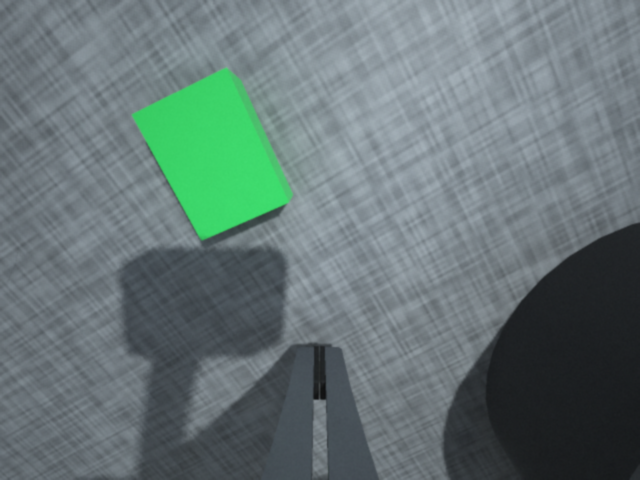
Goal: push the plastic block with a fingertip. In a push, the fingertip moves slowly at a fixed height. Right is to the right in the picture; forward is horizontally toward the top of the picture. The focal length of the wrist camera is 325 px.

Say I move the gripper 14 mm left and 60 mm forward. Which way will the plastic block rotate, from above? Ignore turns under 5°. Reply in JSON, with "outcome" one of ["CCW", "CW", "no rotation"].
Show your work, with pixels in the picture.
The push goes from [319, 353] to [267, 159].
In the picture, it goes mostly up.
The center of mass is at [221, 159].
The push's line passes right of the center of mass.
Pushing up, right of the center of mass, turns it counterclockwise.
Answer: {"outcome": "CCW"}
